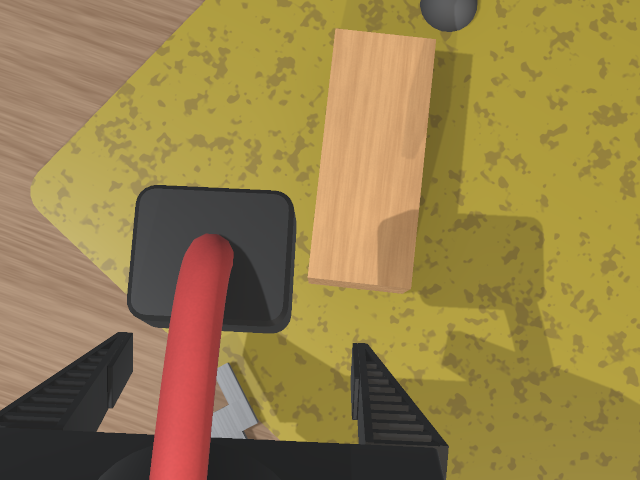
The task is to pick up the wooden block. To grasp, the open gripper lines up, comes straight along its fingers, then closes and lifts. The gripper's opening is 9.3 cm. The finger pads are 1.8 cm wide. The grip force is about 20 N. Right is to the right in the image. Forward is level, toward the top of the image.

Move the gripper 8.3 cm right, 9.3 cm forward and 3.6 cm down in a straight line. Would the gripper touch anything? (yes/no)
no
